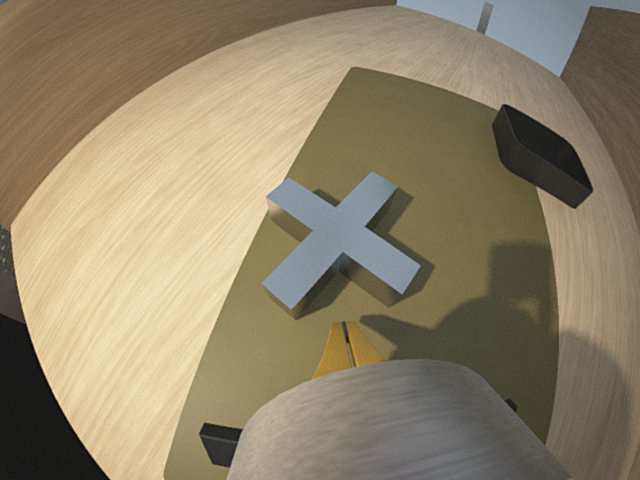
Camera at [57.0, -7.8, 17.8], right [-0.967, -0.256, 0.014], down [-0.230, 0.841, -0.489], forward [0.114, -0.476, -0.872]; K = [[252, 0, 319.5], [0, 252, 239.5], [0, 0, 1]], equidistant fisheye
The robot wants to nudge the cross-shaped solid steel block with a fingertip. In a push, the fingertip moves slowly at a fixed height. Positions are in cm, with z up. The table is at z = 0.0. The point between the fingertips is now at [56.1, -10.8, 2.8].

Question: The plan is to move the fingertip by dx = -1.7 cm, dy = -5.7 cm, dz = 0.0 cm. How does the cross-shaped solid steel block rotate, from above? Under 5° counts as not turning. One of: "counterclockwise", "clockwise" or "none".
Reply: counterclockwise
